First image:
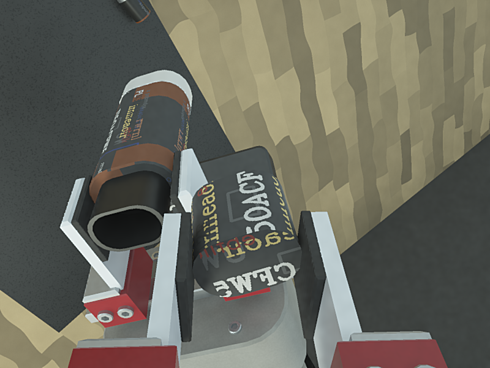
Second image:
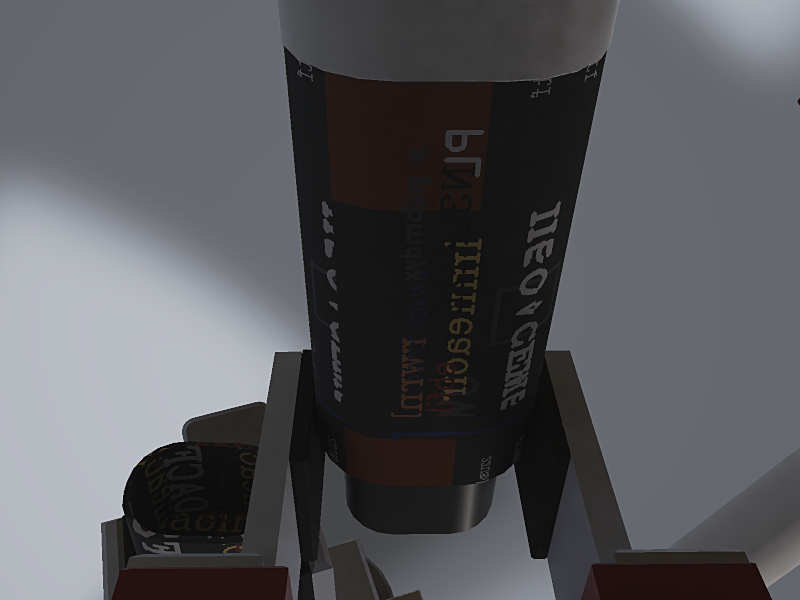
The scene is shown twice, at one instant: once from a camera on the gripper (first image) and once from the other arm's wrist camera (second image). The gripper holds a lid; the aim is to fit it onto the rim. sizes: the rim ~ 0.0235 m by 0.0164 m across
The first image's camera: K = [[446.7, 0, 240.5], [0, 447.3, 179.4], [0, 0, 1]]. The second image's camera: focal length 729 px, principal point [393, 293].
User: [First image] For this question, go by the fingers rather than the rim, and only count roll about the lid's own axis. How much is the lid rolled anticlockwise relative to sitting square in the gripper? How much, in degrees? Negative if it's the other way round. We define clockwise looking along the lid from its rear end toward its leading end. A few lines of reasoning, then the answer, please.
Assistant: Across its leading end, its midline runs from [194, 215] to [282, 188]
Square in the fingers, that would run from [191, 204] to [283, 199]
So it's rolled about 18° anticlockwise
Final answer: 18

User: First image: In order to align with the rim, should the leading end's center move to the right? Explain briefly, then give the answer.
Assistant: Leading end at [237, 201], rim at [127, 229]
Gap along the axis ≈ 2.3 mm
Pushed straight on, it lands at [237, 196]
Its miss has a component of 106.2 px to the right
Scale that way ≈ 3.46 px/mm
Offset = 106.2 / 3.46 = 30.7 mm
Final answer: no

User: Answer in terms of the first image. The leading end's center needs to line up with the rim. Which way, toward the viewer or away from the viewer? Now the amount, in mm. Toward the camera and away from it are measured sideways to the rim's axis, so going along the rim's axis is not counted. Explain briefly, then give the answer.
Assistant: The first image: leading end at [237, 201], rim at [127, 229]
The second image: leading end at [205, 488], rim at [418, 488]
Let g be the gap along the axis, d the offset away from the first image's camera, and s the offset to the right in the first image
s ≈ 30.8 mm
In the first image it looks -13.3 mm out along the axis: 0.71 g + 0.7 d - 0.11 s = -13.3
In the second image it looks -34.8 mm across the axis (right is positive): 0.5 d - 0.86 s = -34.8
Solving: g = 2.4 mm, d = -16.6 mm
Final answer: 16.6 mm away

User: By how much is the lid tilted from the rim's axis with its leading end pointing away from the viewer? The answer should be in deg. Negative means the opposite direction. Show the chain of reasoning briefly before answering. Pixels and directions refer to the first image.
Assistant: Leading end at [237, 201]
20 mm back along its center line: [245, 251]
If it were straight, that would be at [240, 254]
The difference has a component of 3.4 px toward the viewer
At about 2.89 px/mm, that's 3.4 / 2.89 = 1.2 mm
Its rear end leans asin(1.2 / 20) = 3° that way, so its leading end points away from the viewer
Final answer: 3
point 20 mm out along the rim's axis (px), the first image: [115, 282]
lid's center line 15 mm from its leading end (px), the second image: [213, 535]
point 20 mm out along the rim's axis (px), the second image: [415, 553]
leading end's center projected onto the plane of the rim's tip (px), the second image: [203, 480]

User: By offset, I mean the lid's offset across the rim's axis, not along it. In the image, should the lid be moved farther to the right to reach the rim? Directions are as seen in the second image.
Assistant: Yes

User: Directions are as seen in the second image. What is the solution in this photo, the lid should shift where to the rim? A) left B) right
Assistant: B
